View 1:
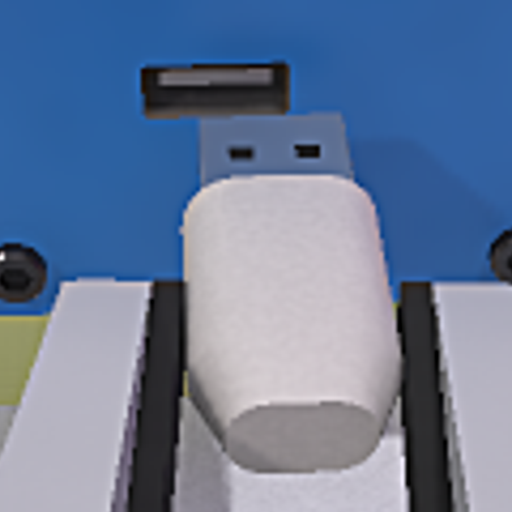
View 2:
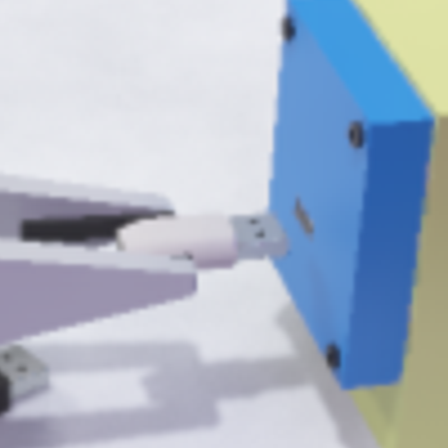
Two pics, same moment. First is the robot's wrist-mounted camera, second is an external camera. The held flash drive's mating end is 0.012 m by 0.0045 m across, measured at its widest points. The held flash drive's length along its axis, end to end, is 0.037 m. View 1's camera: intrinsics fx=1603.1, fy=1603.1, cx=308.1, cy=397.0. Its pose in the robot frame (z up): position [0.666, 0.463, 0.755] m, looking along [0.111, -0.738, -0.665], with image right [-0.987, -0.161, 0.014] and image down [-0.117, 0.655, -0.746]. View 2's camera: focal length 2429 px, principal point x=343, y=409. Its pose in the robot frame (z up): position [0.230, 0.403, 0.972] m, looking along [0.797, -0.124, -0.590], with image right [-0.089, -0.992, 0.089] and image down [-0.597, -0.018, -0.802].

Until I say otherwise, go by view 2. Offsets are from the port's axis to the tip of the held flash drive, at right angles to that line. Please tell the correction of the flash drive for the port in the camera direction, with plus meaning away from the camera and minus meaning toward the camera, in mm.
+3.3 mm
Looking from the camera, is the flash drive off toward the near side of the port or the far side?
Near side
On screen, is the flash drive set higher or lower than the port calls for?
lower
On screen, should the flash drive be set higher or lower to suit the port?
higher
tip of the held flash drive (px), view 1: x=270, y=136
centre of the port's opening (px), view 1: x=216, y=91
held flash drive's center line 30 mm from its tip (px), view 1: x=295, y=373
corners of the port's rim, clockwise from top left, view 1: x=140, y=66, x=290, y=62, x=289, y=115, x=143, y=119
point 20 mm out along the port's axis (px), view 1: x=224, y=227
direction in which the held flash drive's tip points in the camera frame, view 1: [-0.08, -0.67, 0.74]
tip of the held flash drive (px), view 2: x=280, y=233
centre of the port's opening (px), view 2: x=303, y=218
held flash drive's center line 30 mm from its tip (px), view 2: x=150, y=247
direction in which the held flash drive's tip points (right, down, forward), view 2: [0.94, -0.12, 0.31]
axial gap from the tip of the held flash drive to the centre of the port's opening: 6.7 mm
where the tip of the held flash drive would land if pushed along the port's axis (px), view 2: x=309, y=230
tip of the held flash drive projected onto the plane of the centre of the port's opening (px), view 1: x=265, y=94
